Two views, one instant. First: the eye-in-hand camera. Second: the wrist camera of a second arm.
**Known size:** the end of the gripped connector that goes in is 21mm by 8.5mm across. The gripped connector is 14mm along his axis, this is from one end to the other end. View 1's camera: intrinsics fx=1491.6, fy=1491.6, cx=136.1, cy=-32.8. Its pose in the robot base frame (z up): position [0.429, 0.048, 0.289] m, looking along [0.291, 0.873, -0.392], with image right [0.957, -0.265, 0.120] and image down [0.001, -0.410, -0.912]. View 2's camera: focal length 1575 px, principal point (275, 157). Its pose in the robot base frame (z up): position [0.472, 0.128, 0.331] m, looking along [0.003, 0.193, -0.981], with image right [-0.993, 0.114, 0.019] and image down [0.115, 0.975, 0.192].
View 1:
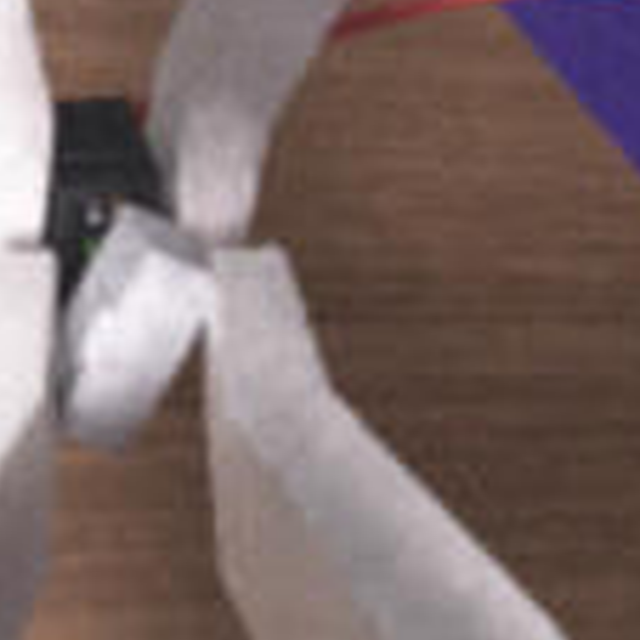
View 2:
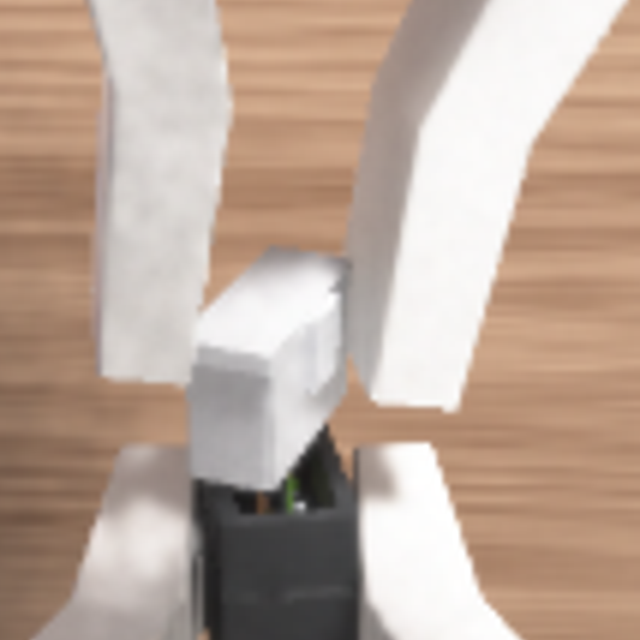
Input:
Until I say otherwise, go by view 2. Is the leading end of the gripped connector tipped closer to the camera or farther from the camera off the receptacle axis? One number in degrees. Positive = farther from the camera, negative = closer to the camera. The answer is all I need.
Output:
4

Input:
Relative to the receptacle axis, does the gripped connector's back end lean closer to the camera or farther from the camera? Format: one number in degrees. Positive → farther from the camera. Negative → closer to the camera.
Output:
-4

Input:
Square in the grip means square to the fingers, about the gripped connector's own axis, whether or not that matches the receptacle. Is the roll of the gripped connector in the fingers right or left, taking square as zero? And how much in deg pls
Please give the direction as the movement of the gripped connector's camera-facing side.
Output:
29° left

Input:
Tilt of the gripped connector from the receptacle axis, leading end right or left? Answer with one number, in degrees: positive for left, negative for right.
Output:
0

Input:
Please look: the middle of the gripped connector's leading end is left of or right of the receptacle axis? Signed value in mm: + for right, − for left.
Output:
0.0

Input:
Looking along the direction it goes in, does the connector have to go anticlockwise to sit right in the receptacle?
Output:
Yes

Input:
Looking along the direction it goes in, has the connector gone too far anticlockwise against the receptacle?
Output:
No
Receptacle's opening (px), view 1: (110, 279)
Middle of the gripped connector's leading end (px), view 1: (114, 292)
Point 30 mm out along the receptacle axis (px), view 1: (159, 441)
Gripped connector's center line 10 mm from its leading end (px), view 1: (130, 336)
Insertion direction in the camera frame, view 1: [-0.18, -0.33, 0.93]
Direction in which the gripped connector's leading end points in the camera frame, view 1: [-0.18, -0.26, 0.95]
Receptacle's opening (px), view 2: (272, 457)
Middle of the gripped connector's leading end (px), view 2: (272, 432)
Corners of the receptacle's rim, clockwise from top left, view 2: (214, 413), (303, 407), (339, 508), (238, 515)
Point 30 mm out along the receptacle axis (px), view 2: (269, 159)
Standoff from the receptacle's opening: 2.6 mm
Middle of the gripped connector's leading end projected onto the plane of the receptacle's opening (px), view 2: (272, 456)
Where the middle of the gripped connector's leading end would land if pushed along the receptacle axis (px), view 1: (110, 280)
